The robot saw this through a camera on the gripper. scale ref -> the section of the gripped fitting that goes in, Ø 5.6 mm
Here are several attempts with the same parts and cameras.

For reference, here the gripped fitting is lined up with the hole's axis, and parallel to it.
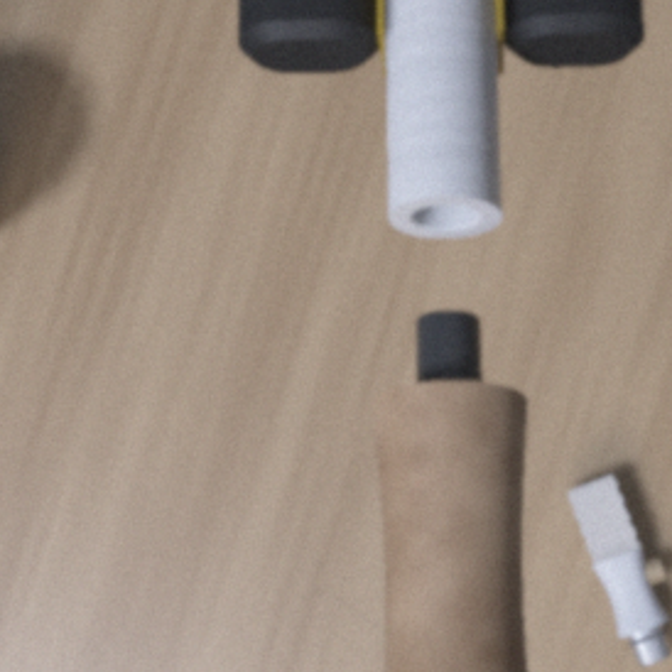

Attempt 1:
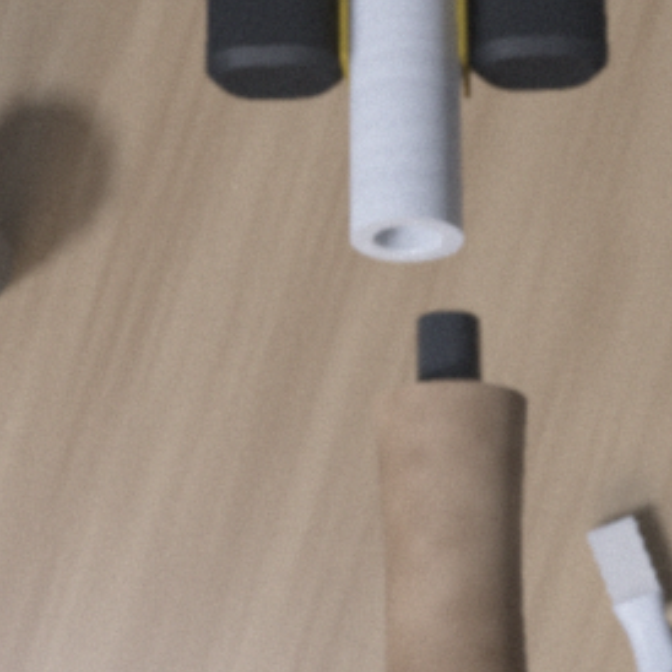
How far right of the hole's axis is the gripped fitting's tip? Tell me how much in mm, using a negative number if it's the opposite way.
3.4

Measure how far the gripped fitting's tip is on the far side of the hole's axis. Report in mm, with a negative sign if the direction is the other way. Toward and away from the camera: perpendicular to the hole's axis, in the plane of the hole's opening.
-0.8

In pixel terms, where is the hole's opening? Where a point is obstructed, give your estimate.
(407, 239)
